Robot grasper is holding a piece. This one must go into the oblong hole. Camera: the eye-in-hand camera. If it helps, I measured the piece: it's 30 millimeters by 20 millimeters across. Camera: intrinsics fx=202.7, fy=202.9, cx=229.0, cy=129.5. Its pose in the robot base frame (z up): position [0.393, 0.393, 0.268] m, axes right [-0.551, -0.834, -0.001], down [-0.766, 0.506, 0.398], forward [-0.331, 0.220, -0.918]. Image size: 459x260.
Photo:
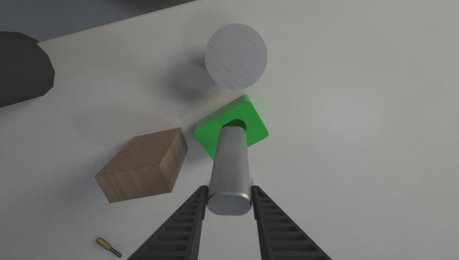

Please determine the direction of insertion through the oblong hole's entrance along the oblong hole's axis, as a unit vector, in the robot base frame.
[0.00, 0.00, -1.00]
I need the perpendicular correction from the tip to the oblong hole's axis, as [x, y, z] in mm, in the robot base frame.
[-6.7, 2.4, 0.0]
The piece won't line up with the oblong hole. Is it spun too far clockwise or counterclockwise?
It's spun 31° too far clockwise.
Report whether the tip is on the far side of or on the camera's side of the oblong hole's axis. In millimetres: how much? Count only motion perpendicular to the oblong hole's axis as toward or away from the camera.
7.0 mm to the camera's side
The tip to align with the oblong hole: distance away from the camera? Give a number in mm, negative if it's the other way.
7.0
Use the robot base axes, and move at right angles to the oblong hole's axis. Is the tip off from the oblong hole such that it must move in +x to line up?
no
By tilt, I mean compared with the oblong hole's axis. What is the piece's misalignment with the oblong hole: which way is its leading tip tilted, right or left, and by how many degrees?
Right, 2 degrees
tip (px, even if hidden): (232, 134)
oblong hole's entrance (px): (233, 129)
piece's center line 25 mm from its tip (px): (231, 145)
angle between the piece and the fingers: 3°
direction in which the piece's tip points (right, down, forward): [0.03, -0.42, 0.91]
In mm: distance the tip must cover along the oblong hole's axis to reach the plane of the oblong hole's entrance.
Can't tell exactly at this size: about 13 to 40 mm. A closer look would help.
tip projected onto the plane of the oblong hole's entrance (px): (232, 124)
